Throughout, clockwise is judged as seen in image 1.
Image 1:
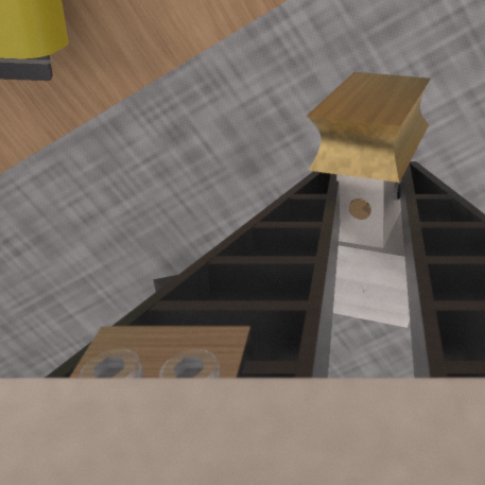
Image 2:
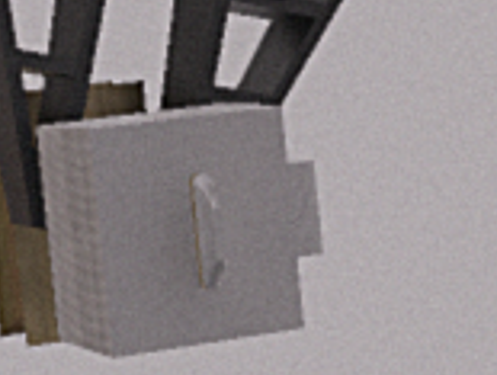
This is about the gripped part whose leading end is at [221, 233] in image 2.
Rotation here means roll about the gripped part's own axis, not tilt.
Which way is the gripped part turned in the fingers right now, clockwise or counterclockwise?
clockwise
